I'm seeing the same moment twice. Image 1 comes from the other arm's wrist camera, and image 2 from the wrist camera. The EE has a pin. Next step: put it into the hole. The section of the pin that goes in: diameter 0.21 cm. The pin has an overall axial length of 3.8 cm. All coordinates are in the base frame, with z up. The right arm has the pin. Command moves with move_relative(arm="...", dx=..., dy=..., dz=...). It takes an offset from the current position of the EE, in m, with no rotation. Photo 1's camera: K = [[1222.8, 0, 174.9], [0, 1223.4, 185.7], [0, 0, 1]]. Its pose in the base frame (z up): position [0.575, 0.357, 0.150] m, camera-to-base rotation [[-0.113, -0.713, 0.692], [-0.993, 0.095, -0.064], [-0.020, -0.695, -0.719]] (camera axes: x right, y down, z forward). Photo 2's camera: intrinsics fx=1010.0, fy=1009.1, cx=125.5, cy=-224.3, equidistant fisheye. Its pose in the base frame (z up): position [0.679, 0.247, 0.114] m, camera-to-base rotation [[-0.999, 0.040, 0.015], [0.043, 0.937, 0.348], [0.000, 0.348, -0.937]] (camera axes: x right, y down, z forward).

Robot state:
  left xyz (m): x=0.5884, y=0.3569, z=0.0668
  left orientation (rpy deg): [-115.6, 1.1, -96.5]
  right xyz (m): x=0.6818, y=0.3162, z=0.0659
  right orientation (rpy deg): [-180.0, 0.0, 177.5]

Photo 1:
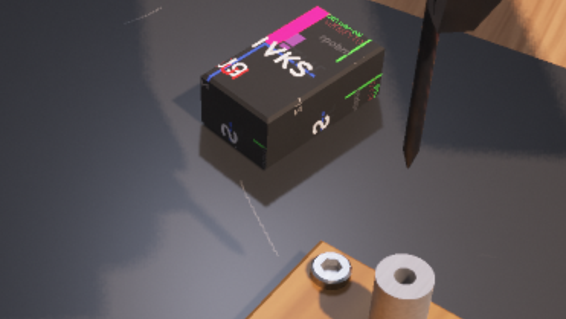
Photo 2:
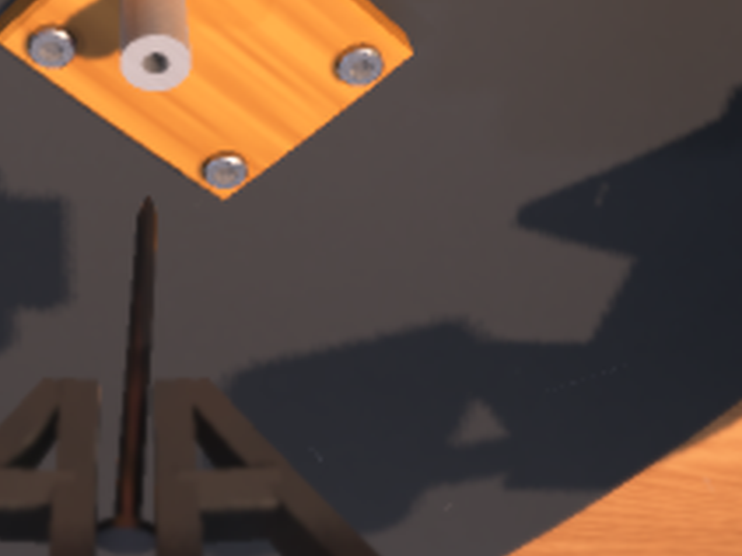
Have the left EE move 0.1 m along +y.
move_relative(arm="left", dx=0.0000, dy=0.1000, dz=0.0000)
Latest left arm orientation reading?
[-115.6, 1.1, -96.5]
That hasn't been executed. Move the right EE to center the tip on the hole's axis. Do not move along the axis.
move_relative(arm="right", dx=-0.0012, dy=-0.0017, dz=0.0000)
